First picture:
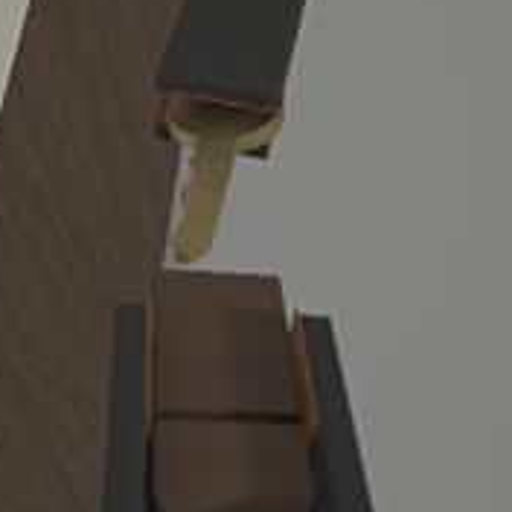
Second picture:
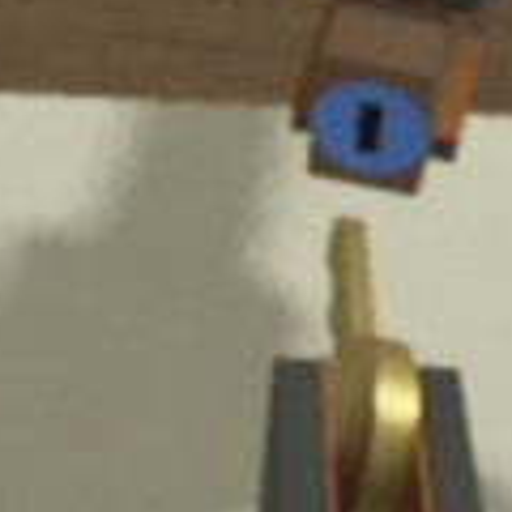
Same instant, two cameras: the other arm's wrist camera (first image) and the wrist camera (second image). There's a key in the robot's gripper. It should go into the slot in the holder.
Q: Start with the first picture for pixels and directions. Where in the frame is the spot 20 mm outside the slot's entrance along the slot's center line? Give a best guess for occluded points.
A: (206, 233)
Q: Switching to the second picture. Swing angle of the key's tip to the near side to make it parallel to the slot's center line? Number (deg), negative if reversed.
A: +14
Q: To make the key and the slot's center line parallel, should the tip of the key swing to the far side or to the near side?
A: Near side
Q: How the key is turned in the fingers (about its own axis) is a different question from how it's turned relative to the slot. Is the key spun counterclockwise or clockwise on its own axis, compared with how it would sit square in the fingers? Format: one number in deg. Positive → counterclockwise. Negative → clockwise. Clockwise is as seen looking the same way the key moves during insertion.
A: -12
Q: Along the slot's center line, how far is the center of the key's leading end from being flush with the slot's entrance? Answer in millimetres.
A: 12.7 mm
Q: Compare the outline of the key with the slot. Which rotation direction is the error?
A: Clockwise
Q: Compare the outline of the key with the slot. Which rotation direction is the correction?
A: Counterclockwise
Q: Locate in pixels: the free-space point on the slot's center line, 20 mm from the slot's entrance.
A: (331, 250)
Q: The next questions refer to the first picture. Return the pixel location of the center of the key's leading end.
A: (181, 258)
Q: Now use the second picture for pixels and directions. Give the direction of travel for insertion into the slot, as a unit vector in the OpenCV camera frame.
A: [0.22, -0.63, 0.74]
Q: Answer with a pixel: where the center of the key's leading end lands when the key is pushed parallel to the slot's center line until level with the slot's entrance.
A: (365, 154)
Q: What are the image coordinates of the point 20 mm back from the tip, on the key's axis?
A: (350, 340)
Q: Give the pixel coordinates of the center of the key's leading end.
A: (342, 229)
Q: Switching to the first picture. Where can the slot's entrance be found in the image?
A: (211, 310)
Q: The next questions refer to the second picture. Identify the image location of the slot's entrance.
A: (369, 128)
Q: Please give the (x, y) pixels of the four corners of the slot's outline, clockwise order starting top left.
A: (359, 100), (384, 105), (378, 155), (353, 150)
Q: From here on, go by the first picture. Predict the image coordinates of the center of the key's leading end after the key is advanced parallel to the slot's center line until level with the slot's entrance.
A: (183, 309)
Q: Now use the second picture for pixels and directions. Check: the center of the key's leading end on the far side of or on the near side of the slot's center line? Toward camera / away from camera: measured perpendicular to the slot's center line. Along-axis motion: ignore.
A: Far side
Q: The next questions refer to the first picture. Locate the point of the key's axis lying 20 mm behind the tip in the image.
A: (207, 171)
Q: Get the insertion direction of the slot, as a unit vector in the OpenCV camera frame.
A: [0.02, 0.49, -0.87]
